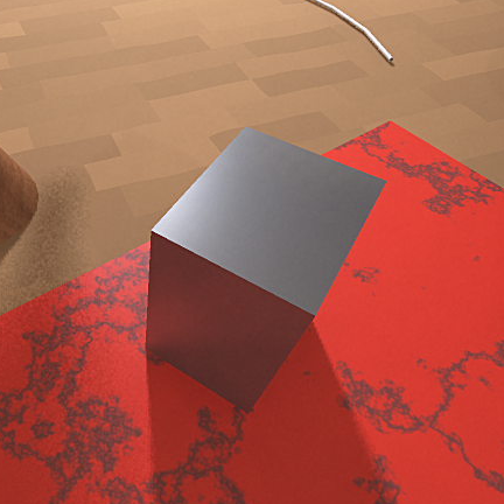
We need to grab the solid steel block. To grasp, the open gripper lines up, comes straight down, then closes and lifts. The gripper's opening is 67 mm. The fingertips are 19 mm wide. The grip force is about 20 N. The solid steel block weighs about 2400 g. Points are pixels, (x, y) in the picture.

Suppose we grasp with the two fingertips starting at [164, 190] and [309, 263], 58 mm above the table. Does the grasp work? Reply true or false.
false
